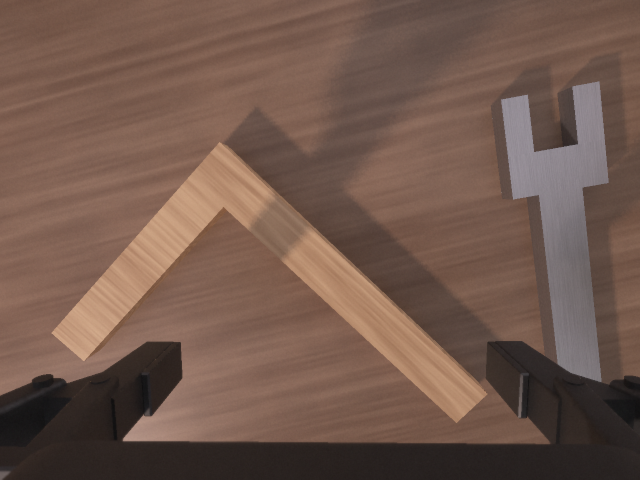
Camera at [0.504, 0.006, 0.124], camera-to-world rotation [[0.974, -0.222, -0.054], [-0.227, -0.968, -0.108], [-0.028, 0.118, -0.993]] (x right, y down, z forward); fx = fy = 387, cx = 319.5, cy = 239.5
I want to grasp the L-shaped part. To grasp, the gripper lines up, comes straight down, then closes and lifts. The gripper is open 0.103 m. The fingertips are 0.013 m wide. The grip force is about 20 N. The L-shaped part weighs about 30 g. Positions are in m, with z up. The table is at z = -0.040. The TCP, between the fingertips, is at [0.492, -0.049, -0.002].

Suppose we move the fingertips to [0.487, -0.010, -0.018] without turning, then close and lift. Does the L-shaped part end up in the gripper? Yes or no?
No
